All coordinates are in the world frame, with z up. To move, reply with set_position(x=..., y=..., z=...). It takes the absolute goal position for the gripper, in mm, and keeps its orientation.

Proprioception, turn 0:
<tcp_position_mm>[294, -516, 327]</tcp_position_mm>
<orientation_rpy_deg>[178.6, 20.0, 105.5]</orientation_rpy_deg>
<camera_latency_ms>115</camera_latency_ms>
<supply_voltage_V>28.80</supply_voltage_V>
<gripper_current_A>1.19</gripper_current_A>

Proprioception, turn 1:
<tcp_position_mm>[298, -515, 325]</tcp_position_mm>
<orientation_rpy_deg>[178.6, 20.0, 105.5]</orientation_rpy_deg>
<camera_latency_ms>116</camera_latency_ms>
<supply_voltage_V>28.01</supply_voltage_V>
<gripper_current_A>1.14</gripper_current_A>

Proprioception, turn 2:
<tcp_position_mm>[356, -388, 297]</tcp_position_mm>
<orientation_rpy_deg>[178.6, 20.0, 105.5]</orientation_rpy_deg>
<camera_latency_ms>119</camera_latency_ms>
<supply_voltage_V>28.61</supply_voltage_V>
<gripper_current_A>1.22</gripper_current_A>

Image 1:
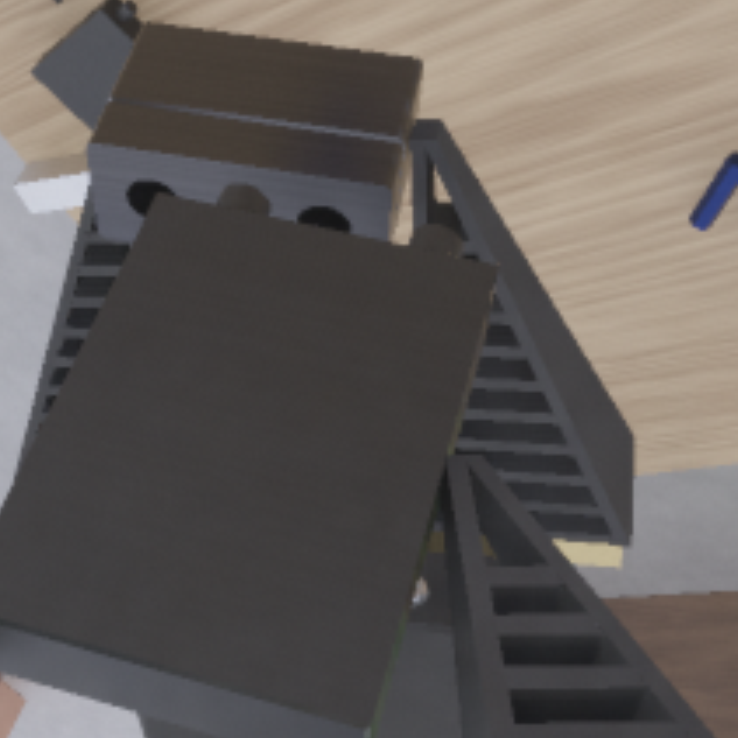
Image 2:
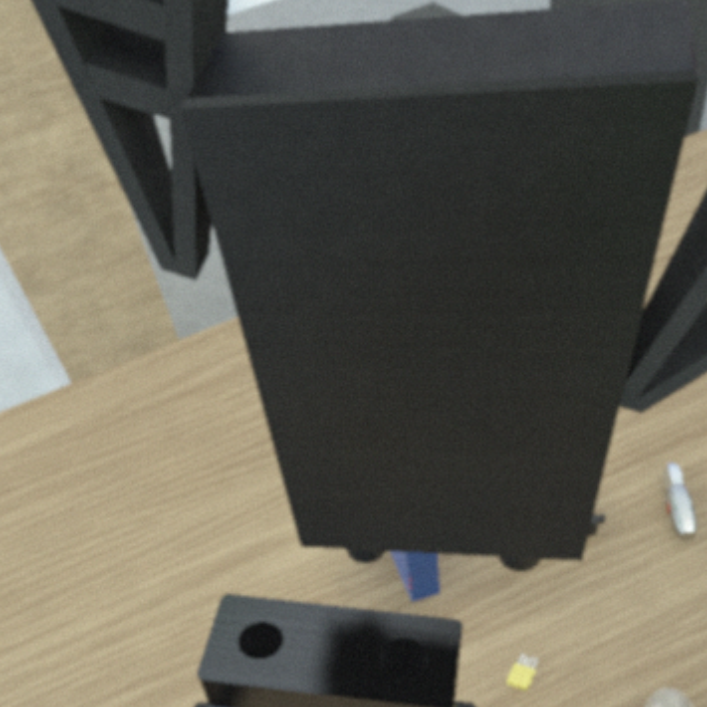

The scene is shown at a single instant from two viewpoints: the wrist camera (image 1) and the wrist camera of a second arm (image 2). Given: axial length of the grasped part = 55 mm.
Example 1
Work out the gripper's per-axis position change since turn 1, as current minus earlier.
[58, 127, -28]
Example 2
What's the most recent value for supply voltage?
28.61 V
